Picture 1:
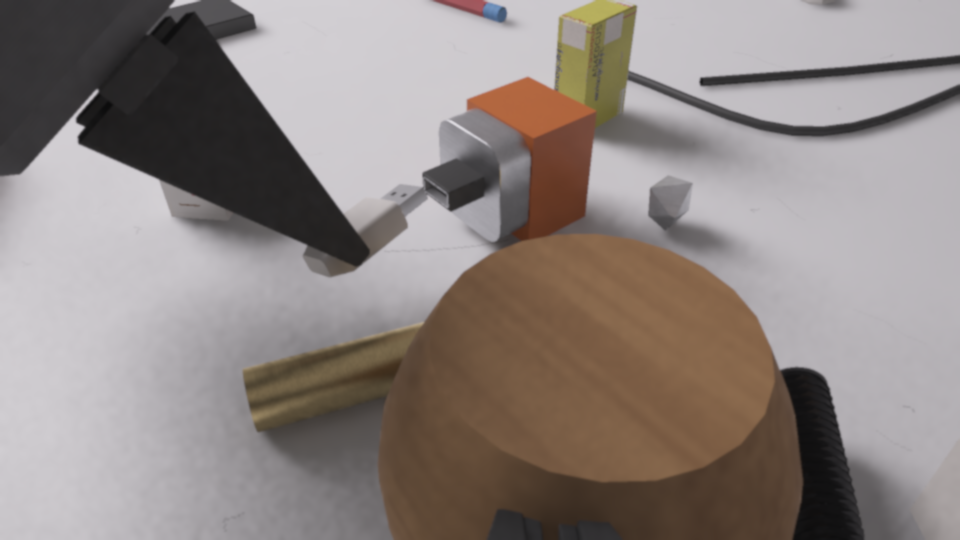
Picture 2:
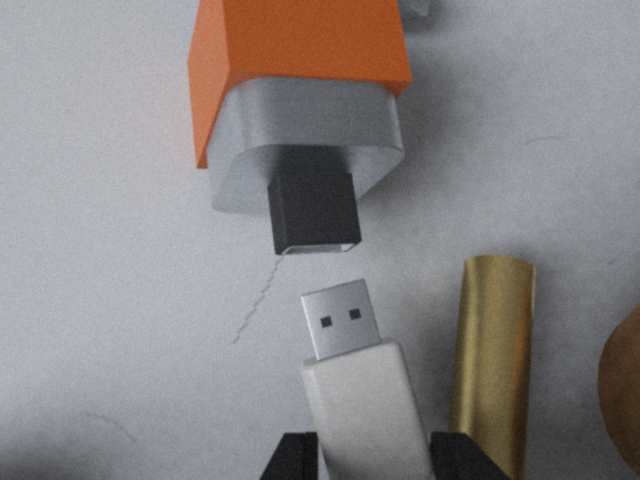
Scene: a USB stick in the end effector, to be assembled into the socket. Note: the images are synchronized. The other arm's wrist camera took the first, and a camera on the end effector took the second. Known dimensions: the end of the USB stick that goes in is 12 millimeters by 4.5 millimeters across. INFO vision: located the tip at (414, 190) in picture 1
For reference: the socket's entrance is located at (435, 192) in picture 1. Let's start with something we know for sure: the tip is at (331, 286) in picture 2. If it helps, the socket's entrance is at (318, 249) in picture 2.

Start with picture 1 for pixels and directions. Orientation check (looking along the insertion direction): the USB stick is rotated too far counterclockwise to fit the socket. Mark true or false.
True
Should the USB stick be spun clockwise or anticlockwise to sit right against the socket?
clockwise
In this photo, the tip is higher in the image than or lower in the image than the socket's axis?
higher
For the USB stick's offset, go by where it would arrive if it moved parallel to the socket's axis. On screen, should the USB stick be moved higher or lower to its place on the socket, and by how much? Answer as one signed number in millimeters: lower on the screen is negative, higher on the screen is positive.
-3 mm
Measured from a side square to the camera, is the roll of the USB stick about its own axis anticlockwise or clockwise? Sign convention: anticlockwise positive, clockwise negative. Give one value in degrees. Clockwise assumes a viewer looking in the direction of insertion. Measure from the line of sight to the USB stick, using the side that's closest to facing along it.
-26
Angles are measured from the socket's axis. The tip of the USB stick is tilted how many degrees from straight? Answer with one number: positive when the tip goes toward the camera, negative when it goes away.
-4°
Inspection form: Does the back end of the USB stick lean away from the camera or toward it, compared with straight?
The back end leans 4° toward the camera.
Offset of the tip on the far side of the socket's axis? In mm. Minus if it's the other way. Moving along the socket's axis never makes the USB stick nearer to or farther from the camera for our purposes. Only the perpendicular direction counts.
-3
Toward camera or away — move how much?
3 mm away from the camera.
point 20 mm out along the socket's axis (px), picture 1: (383, 215)
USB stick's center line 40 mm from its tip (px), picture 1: (317, 265)
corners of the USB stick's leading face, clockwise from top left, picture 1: (399, 183), (423, 186), (429, 198), (405, 195)
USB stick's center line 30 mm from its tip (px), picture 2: (374, 448)
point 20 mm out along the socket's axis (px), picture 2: (332, 354)
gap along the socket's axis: 8 mm
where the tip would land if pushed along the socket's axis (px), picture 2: (325, 243)
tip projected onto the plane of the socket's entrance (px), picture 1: (435, 181)
